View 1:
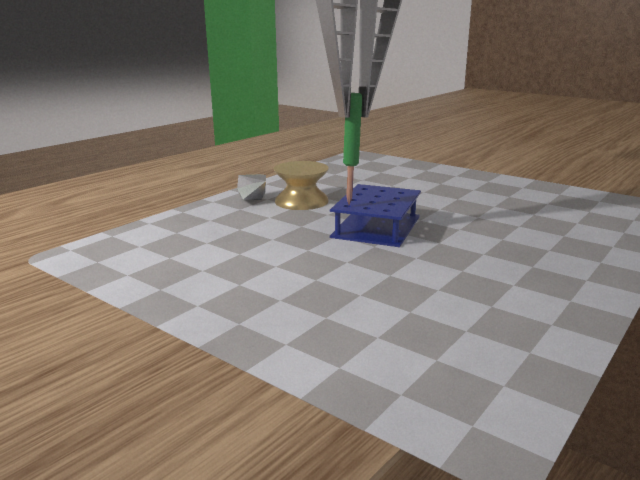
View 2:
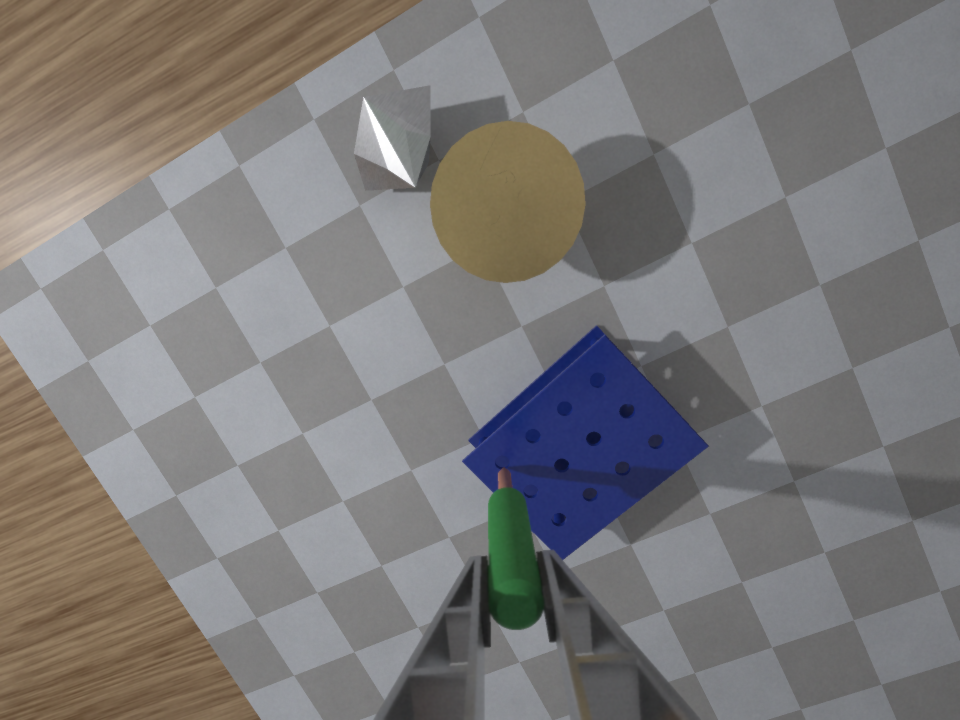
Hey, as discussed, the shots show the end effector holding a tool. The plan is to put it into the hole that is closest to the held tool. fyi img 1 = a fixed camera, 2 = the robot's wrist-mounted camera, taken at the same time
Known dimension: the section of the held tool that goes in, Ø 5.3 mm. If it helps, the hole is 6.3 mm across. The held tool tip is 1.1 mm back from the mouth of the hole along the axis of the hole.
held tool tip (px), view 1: x=349, y=205
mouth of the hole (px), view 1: x=347, y=206
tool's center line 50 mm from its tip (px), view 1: x=351, y=147
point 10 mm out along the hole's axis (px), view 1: x=347, y=195
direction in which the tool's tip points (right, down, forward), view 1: [-0.03, 0.96, 0.28]
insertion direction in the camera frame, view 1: [0.01, 0.93, 0.38]
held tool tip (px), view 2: x=503, y=468
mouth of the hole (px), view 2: x=502, y=462
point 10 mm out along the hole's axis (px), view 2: x=501, y=472
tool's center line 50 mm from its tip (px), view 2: x=508, y=523
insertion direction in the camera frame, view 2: [0.09, -0.22, 0.97]
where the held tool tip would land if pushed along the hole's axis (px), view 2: x=503, y=467
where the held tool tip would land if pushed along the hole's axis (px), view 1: x=349, y=206

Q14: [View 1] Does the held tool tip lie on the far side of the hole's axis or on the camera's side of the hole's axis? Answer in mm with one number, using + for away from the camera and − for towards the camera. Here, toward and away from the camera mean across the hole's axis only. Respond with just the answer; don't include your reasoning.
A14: -1.4

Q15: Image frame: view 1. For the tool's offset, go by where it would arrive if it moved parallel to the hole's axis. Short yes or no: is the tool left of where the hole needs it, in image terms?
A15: No

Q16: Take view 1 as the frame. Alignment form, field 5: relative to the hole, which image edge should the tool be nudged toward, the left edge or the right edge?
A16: Left edge

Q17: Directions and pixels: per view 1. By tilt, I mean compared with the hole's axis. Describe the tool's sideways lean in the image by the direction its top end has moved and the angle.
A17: Right, 2°

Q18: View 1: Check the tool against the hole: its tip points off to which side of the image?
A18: Left

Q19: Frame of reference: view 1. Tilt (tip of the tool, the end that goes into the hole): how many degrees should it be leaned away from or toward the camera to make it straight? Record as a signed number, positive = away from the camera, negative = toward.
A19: 6°

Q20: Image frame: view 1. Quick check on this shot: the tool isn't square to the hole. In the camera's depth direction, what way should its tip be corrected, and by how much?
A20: Away from the camera, 6°

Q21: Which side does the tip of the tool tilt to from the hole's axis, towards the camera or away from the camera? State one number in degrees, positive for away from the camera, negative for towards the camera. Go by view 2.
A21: +5

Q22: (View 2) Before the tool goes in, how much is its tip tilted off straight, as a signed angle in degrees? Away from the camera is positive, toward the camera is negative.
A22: +5°

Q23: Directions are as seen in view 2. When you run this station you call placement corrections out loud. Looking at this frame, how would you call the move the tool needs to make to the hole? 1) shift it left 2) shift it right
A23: 1

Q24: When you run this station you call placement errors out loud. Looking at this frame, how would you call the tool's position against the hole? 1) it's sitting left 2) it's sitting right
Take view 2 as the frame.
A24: 2
